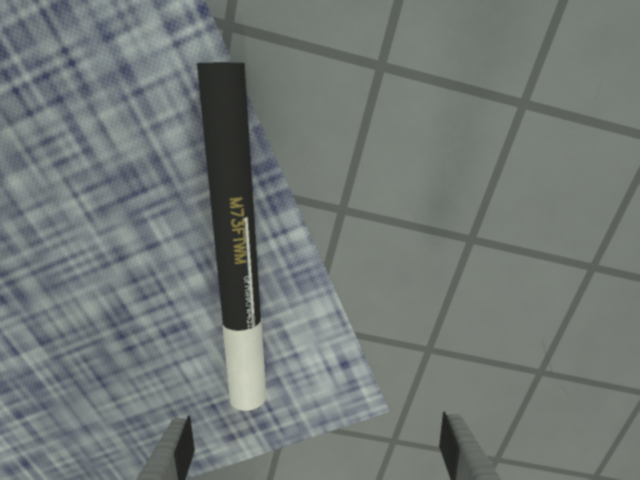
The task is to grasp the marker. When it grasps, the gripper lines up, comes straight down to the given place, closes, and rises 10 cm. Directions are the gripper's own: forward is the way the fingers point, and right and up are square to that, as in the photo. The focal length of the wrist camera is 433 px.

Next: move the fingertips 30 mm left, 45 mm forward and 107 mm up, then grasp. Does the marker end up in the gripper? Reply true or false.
true

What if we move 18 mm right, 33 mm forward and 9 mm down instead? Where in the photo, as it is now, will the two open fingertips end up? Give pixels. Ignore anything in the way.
(258, 386) and (459, 384)

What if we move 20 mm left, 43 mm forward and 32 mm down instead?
(181, 415) and (364, 412)
